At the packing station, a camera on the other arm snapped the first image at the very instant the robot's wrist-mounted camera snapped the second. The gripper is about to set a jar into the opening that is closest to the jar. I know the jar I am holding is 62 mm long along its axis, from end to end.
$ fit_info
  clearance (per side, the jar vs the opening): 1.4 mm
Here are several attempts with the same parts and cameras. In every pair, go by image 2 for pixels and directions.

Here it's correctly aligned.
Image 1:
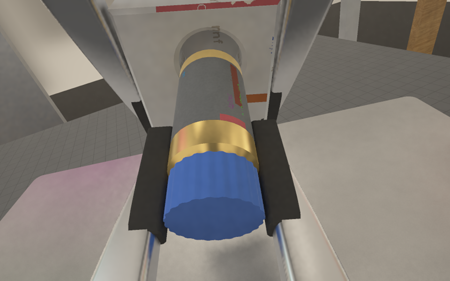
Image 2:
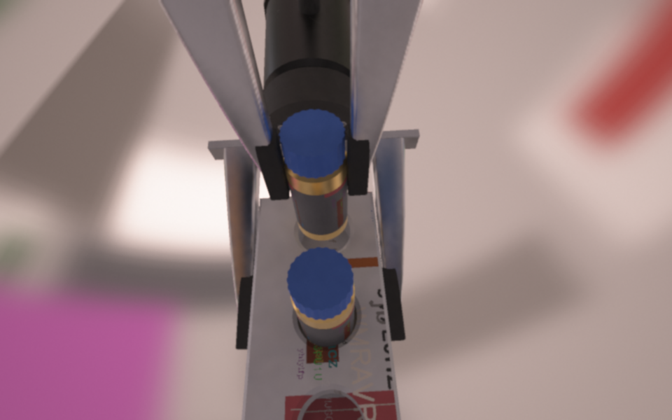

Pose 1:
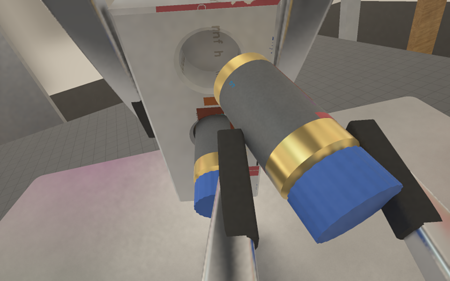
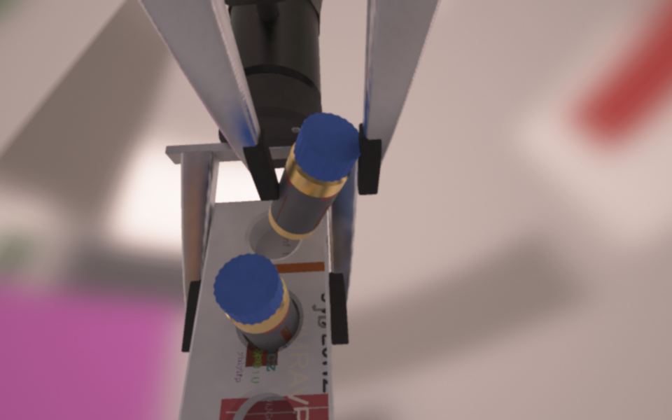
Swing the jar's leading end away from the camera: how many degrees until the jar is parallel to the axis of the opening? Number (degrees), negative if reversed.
-8
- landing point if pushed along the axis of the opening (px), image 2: (296, 232)
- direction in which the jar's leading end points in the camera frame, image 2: [-0.33, 0.51, 0.80]
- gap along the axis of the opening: 14.1 mm

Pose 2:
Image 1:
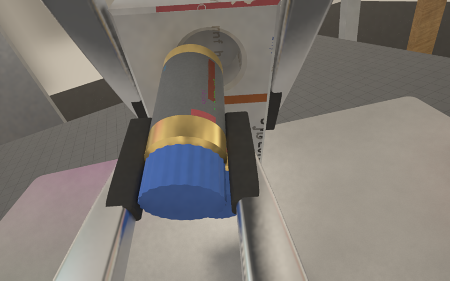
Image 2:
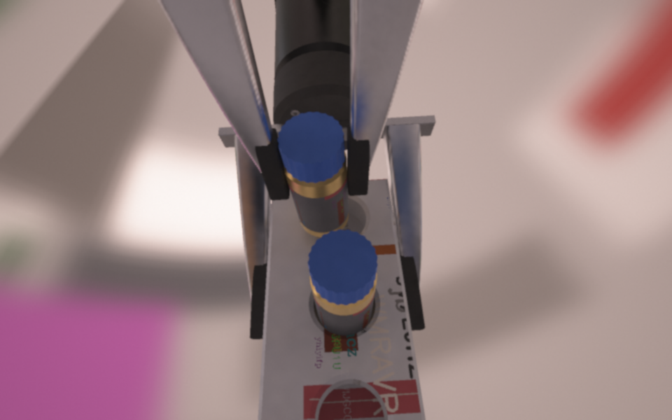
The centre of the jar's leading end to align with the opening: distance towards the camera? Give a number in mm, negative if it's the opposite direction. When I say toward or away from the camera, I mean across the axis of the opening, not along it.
-0.2
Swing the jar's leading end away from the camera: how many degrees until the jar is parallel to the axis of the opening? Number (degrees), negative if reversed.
-4
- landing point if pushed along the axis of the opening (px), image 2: (324, 218)
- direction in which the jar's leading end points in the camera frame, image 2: [0.05, 0.47, 0.88]
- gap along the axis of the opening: 1.8 mm
